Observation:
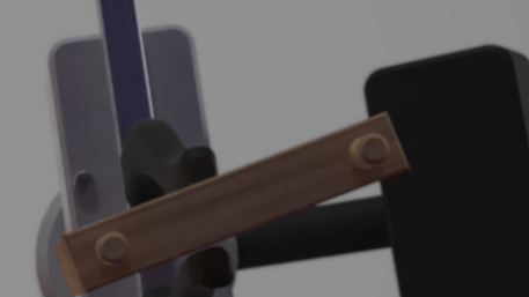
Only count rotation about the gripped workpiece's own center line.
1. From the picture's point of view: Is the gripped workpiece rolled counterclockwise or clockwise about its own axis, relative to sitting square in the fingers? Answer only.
counterclockwise
